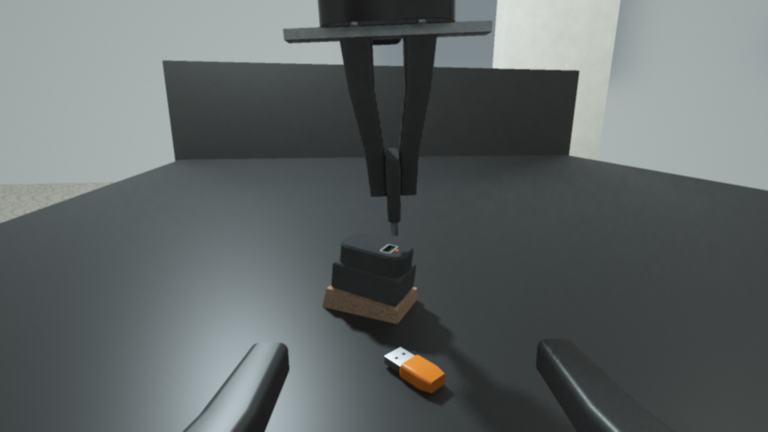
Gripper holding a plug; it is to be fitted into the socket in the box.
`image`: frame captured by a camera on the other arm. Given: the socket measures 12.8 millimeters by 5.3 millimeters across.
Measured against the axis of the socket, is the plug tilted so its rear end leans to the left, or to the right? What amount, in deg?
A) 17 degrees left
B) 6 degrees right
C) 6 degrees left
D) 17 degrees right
C
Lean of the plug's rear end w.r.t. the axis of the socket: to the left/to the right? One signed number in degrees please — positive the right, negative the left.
-6
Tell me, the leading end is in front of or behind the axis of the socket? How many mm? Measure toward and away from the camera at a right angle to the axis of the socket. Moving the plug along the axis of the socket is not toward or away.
5 mm behind
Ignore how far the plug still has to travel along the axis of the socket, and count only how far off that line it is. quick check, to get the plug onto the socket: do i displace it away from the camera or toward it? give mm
toward the camera, 5 mm
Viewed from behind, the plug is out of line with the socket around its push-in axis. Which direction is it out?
Counterclockwise
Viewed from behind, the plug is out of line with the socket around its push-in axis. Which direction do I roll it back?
Clockwise
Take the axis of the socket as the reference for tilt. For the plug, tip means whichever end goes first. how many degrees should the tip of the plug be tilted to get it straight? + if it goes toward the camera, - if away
+18°
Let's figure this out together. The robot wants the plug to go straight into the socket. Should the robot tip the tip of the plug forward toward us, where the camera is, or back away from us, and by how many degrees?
Forward toward us, 18 degrees.
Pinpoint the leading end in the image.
(394, 230)
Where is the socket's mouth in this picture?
(389, 248)
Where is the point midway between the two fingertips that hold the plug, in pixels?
(393, 194)
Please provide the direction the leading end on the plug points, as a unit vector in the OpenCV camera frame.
[0.03, 0.82, 0.57]
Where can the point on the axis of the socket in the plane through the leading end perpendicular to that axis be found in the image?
(390, 232)
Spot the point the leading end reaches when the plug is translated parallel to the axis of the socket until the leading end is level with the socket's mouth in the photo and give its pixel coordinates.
(392, 246)
